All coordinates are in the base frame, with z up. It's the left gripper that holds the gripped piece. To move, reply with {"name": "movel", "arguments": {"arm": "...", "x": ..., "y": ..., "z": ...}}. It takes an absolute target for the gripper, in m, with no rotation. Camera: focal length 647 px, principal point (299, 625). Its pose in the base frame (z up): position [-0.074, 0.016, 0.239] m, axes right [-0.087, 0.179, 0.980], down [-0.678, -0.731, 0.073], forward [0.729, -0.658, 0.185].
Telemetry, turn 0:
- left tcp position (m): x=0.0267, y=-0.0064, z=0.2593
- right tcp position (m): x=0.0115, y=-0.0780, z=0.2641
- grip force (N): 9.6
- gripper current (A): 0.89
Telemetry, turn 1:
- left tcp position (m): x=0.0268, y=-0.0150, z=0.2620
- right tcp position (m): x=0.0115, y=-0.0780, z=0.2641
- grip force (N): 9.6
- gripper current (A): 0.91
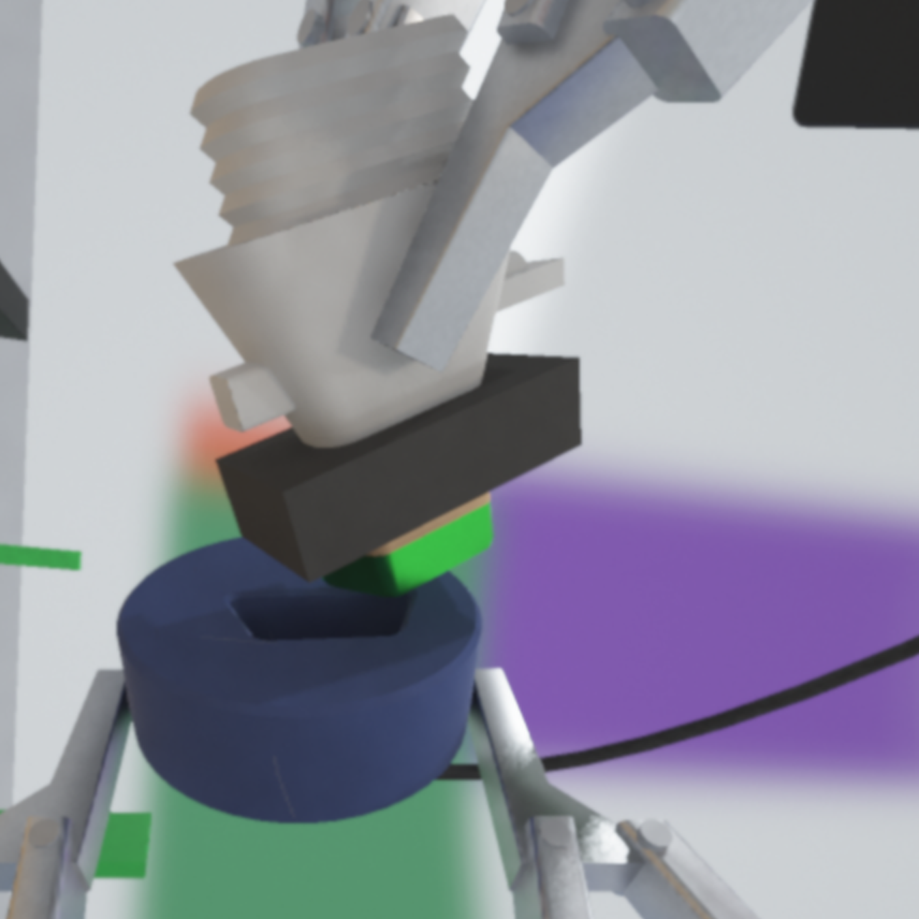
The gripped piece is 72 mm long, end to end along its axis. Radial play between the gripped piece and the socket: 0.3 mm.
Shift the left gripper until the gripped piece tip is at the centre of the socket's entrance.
{"name": "movel", "arguments": {"arm": "left", "x": 0.0202, "y": -0.0238, "z": 0.2451}}
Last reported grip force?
9.6 N
